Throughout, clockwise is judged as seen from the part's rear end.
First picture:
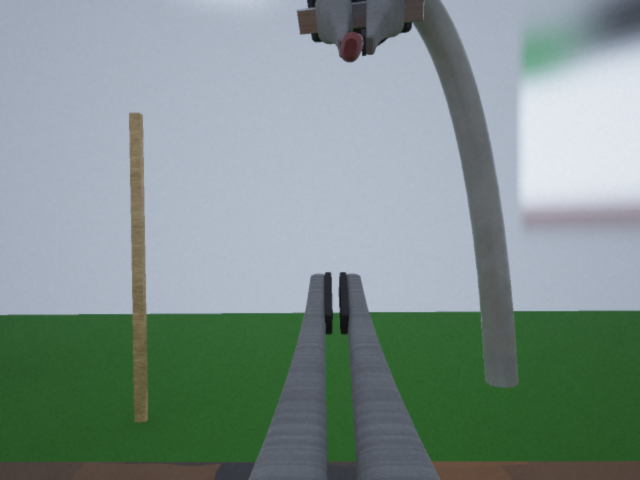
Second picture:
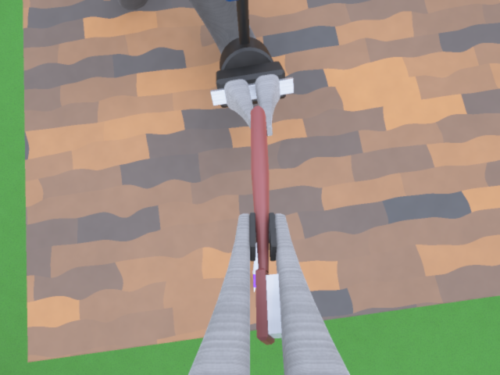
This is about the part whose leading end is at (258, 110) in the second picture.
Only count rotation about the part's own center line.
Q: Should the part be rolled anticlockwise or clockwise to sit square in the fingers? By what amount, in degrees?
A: clockwise, 16°
